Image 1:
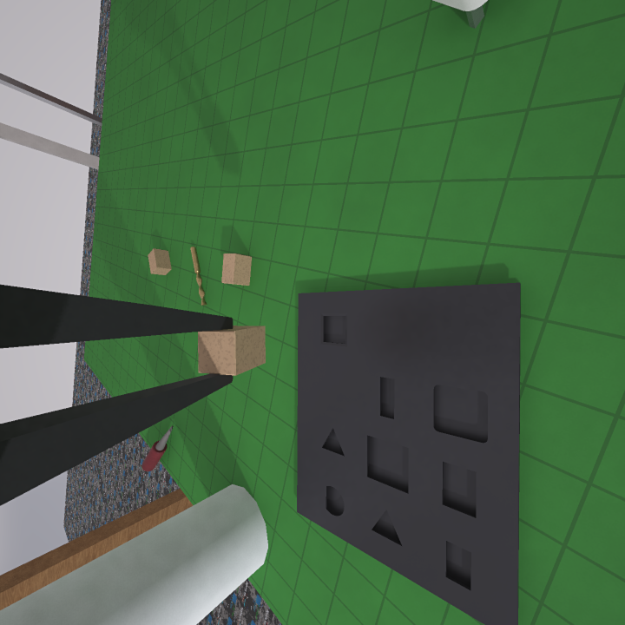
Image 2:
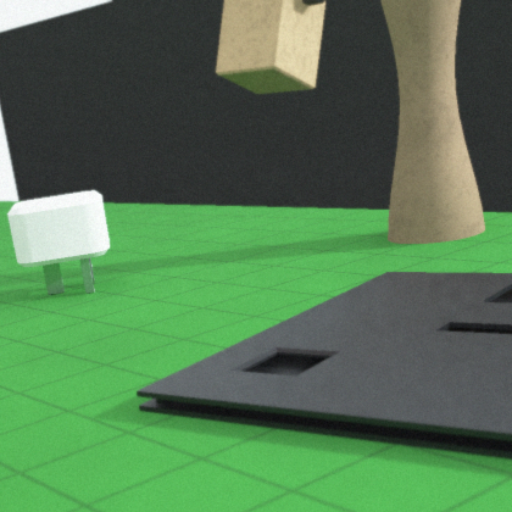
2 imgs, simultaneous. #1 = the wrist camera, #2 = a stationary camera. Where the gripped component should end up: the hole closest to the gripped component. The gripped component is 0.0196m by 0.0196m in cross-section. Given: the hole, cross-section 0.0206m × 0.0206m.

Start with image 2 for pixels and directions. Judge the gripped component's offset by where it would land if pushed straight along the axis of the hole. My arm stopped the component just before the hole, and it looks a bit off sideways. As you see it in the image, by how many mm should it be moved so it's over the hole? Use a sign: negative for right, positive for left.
+3.5 mm

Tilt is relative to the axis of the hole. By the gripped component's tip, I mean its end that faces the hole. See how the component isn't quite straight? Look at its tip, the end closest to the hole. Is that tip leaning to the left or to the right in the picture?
Left

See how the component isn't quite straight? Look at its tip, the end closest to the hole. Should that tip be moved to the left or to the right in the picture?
Right

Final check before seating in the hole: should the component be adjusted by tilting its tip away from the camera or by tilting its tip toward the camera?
It should be adjusted by tilting its tip 17° away from the camera.

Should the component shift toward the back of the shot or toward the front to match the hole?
Toward the back

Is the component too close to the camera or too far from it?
Too close
